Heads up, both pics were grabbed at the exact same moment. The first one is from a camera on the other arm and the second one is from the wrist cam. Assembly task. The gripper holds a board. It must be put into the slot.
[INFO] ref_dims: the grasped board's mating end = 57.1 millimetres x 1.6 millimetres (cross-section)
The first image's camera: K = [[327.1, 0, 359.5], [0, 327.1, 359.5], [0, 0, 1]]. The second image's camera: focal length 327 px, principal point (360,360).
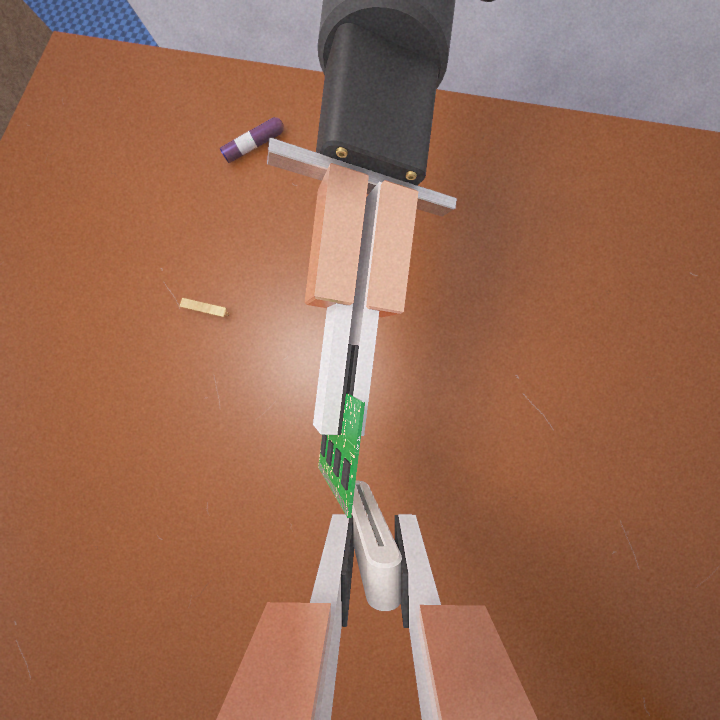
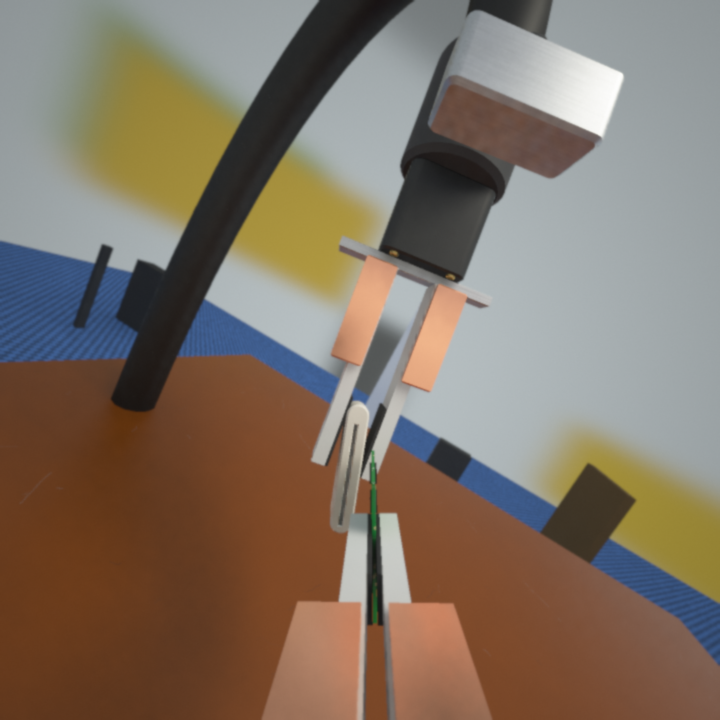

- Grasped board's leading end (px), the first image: (331,488)
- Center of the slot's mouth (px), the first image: (367,508)
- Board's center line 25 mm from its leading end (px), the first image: (337,437)
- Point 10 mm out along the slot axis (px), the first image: (367,487)
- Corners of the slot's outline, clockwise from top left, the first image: (355,483), (359,483), (384,544), (378,545)
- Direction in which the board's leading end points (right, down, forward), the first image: [-0.12, 0.99, 0.01]
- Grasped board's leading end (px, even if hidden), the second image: (373,502)
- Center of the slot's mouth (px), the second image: (348,475)
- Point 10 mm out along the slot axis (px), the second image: (349,482)
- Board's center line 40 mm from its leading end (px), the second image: (374,542)
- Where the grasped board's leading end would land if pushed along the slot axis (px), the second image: (372,497)
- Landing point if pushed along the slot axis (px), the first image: (331,500)
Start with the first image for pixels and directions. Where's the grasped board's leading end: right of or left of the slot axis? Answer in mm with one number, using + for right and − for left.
-16.8
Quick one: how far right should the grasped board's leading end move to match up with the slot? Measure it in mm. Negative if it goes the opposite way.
+16.8
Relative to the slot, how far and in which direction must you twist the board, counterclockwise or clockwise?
Twist it 10° clockwise.
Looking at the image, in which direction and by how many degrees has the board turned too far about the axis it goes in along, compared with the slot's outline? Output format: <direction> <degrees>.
counterclockwise 10
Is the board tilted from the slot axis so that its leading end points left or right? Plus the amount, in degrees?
Left, 7°
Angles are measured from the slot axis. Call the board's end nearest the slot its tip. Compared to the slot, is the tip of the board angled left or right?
Left.
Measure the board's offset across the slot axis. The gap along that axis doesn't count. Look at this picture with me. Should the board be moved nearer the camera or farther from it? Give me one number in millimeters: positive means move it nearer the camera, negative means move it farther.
+8.8 mm
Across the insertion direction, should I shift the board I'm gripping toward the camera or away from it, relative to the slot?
I should shift it toward the camera.
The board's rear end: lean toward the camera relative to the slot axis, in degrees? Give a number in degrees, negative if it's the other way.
-1
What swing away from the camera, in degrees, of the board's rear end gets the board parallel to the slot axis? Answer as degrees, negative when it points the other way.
-1
